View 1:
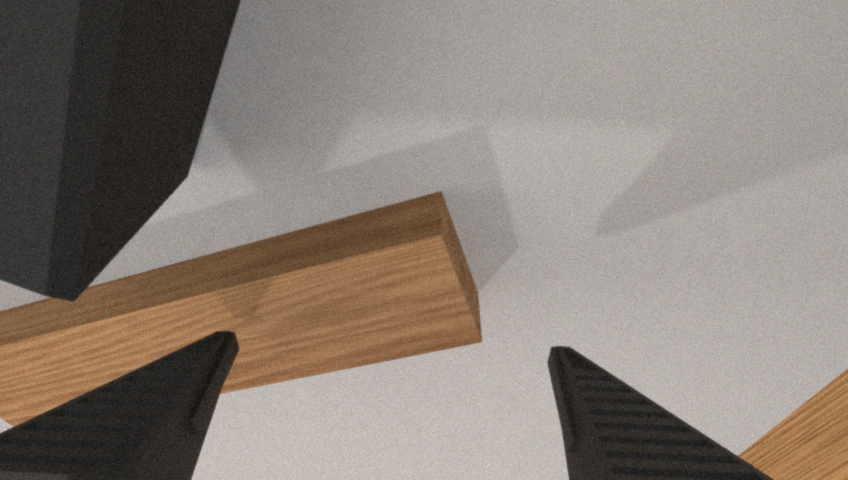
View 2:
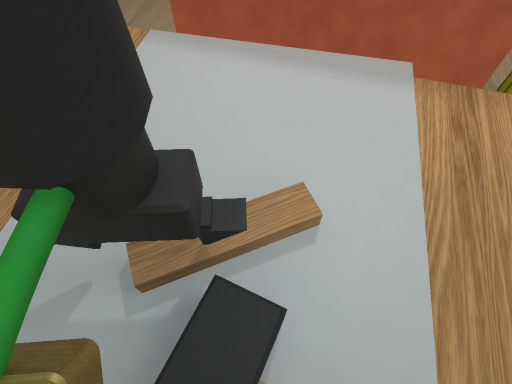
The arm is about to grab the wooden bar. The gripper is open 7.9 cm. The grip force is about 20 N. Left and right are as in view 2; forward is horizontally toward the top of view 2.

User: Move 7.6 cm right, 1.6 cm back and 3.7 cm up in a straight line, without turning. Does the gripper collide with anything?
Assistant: No.
